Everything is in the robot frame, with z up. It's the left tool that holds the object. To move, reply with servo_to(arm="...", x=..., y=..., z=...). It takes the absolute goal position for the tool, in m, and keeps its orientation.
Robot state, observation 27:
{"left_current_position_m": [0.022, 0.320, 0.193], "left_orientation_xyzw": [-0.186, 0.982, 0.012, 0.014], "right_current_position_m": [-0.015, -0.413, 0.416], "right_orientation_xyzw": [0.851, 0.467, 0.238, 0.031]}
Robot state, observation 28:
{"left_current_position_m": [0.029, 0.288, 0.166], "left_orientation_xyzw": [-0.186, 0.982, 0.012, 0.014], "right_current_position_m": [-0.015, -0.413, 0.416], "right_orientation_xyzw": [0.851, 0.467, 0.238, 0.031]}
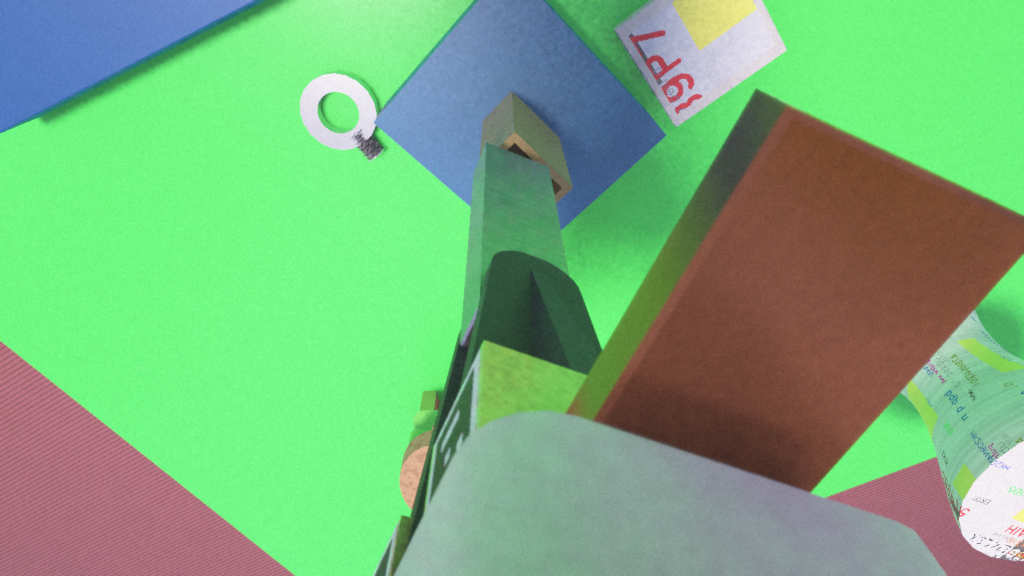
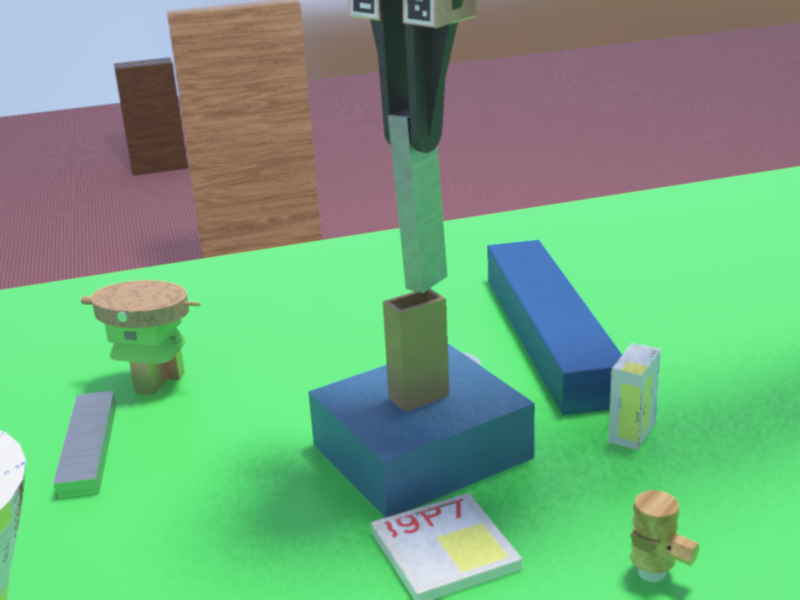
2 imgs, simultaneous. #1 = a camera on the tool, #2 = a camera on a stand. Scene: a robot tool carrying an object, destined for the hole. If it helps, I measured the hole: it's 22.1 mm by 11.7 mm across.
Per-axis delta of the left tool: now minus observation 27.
[0.007, -0.032, -0.027]
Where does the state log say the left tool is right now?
[0.029, 0.288, 0.166]
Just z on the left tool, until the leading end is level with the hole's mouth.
servo_to(arm="left", x=0.029, y=0.288, z=0.159)
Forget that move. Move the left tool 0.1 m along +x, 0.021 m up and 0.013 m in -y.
servo_to(arm="left", x=0.129, y=0.275, z=0.187)
